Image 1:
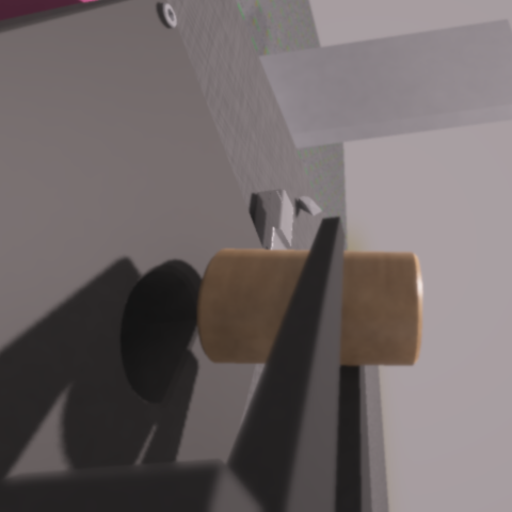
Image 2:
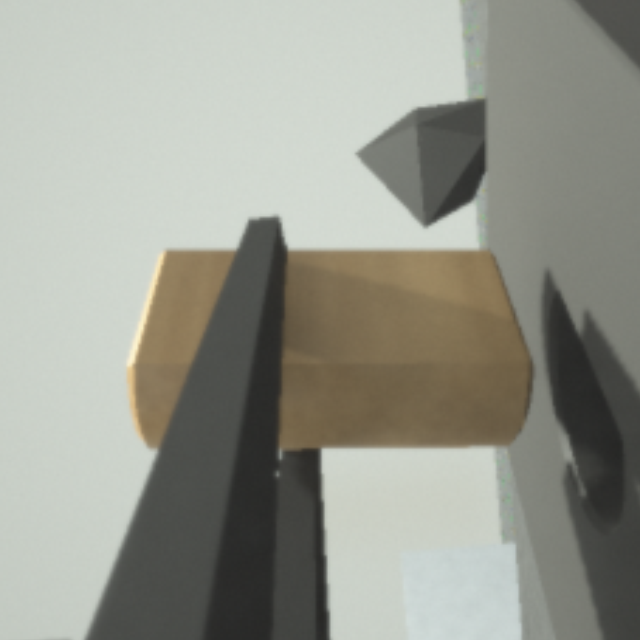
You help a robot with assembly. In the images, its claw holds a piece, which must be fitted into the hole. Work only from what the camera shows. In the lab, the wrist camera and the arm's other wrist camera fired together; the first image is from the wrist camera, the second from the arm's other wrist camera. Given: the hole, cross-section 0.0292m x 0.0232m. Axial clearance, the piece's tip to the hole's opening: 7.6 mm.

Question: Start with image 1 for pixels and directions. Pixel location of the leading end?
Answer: [219, 304]
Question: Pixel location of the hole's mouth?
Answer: [169, 333]
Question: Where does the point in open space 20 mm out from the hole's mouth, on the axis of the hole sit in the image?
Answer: [256, 324]
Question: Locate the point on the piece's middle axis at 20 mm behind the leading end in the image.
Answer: [300, 305]
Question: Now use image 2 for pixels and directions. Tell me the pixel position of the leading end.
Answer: [504, 343]
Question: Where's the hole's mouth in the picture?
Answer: [579, 406]
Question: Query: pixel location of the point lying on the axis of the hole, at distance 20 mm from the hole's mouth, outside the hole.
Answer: [424, 421]
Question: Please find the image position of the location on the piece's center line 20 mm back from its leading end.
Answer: [360, 344]
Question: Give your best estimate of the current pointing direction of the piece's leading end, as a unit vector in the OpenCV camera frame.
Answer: [1.00, 0.00, 0.03]
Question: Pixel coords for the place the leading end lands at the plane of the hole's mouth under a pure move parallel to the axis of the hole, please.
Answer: [559, 337]
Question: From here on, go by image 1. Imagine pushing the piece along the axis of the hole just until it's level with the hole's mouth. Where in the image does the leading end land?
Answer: [190, 307]
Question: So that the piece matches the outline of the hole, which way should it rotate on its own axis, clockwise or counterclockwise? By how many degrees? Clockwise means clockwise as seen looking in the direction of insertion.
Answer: 0 degrees
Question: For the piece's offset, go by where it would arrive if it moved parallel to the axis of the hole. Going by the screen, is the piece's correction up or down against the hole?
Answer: The correction is down on the screen.
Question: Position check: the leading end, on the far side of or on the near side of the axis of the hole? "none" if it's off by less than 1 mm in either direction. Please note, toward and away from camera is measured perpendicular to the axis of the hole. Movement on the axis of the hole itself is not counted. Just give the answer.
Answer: far side
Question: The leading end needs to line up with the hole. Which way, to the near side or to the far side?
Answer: near side
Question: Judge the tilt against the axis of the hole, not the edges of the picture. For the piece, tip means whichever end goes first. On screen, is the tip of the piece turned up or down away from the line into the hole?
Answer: up
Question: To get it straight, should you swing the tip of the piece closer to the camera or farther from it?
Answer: farther
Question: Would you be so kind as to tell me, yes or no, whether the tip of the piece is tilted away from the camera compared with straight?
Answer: No
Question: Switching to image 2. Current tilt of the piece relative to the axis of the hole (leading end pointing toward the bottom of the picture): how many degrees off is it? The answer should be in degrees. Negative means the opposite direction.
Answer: 5
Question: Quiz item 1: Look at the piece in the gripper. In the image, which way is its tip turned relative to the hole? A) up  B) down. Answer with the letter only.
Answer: B
